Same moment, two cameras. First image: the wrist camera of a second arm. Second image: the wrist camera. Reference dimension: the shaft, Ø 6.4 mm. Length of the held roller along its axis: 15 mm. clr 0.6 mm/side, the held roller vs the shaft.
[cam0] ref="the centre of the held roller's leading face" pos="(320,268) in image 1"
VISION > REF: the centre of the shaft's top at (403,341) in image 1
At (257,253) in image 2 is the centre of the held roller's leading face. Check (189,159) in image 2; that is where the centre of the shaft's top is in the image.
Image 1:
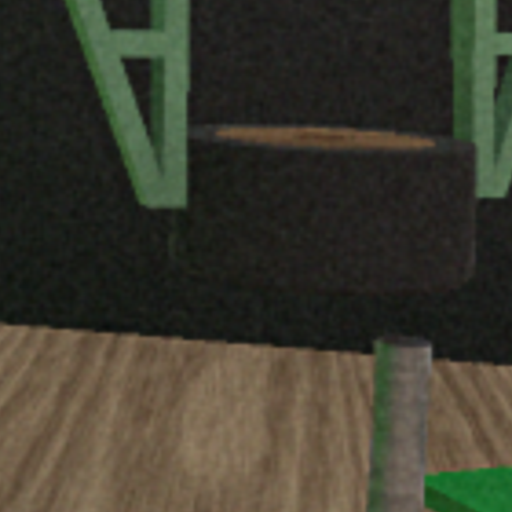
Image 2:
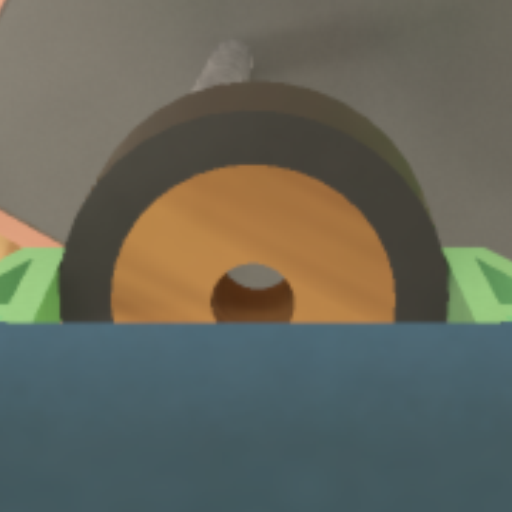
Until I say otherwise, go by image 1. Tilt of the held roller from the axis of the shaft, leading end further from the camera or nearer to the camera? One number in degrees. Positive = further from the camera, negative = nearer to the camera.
0
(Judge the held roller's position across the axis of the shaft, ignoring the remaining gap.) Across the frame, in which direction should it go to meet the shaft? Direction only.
right
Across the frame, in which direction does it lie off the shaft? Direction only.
left
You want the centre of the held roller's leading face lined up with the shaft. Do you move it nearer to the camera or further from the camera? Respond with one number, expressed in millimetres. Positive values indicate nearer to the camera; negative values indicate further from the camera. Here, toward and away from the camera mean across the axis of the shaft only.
4.5
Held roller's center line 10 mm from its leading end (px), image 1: (323,183)
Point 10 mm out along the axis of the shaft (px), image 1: (408,253)
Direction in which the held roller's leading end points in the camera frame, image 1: [-0.04, 1.00, -0.04]
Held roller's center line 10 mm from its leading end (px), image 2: (254,284)
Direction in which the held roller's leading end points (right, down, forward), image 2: [0.03, -0.29, 0.96]
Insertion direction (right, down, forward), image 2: [0.05, -0.28, 0.96]
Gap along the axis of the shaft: 6.7 mm
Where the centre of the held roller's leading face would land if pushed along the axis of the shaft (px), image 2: (260,234)
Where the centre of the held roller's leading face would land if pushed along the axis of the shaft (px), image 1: (316,325)
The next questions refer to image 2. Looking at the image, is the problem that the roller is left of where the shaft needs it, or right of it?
It's right of it.
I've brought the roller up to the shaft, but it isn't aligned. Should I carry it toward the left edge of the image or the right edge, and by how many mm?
The left edge, 9.4 mm
